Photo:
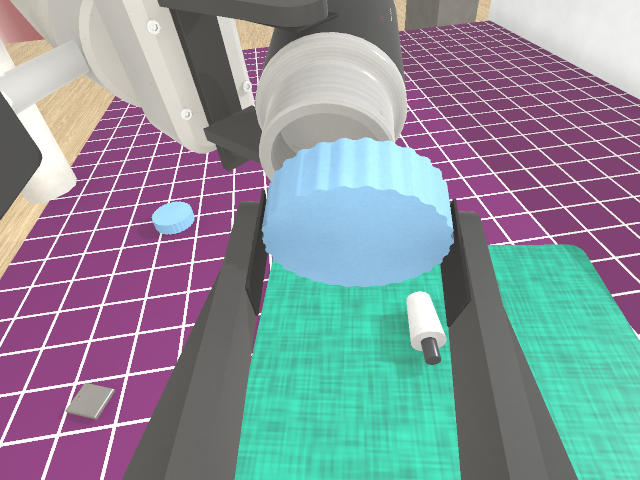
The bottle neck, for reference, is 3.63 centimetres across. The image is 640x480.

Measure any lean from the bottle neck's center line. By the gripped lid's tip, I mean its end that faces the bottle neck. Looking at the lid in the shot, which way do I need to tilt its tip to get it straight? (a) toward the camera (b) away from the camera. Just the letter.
b
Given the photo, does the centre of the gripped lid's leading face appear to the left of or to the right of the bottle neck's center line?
right
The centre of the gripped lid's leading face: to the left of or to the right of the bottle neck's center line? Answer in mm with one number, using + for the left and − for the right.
-8
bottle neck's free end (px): [326, 161]
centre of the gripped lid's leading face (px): [356, 203]
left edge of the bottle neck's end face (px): [261, 159]
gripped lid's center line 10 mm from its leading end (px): [355, 238]
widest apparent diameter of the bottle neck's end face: 132 px
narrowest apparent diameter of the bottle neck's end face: 102 px
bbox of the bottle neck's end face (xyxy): [261, 103, 393, 206]
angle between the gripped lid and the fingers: 0 deg
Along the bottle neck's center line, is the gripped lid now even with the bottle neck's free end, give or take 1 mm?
no
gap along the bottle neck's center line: 15 mm
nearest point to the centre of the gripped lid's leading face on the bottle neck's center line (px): [323, 202]
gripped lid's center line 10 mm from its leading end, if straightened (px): [355, 235]
